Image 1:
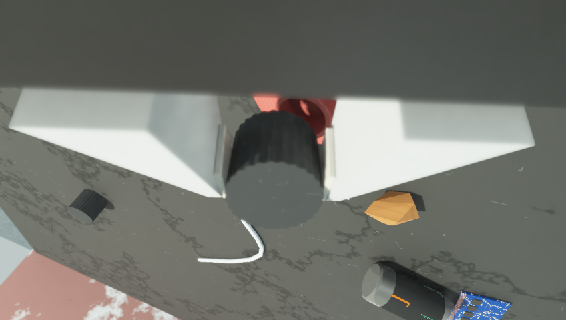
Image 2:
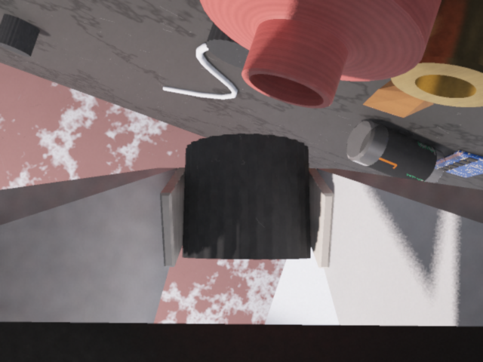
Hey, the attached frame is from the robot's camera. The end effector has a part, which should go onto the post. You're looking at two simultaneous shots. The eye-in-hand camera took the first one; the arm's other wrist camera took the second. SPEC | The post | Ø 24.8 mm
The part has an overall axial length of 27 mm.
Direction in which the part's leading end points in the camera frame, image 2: [0.01, -0.99, 0.17]
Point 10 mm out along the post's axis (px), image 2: x=273, y=127
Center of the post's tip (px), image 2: x=285, y=90
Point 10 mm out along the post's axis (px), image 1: x=294, y=134
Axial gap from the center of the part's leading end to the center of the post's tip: 18 mm
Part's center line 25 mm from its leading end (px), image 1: x=274, y=193
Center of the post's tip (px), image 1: x=301, y=118
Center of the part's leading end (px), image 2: x=246, y=150
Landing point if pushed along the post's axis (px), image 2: x=269, y=85
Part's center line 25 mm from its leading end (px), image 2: x=246, y=248
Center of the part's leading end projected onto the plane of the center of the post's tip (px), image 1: x=290, y=114
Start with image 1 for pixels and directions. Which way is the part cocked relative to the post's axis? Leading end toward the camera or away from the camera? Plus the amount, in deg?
Away, 13 degrees
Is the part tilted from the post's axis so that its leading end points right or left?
Left
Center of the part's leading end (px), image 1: x=275, y=145
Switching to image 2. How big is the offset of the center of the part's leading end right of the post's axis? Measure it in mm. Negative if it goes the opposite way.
-5
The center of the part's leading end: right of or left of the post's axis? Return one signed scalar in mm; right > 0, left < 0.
-5
